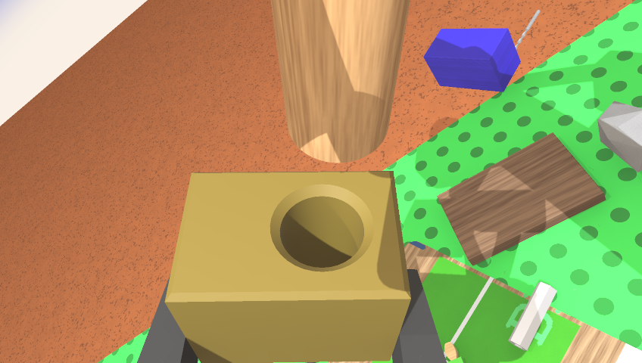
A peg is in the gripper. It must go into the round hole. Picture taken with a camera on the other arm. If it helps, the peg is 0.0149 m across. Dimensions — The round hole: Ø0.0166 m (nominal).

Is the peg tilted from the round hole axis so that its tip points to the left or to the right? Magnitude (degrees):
Right, 0.9°

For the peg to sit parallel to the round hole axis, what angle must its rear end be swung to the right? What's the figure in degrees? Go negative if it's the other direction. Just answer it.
0.9

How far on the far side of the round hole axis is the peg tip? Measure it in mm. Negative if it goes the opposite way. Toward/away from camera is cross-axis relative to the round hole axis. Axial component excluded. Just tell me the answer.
-0.4

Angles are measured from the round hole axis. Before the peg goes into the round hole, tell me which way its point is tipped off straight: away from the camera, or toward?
Away
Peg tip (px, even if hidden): (337, 125)
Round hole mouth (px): (322, 225)
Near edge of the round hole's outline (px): (321, 262)
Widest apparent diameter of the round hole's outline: 85 px
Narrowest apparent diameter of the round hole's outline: 71 px
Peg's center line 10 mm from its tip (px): (338, 79)
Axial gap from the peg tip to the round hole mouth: 27.6 mm
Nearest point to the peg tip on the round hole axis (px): (322, 123)
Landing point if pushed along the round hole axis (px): (333, 227)
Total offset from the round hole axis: 2.3 mm
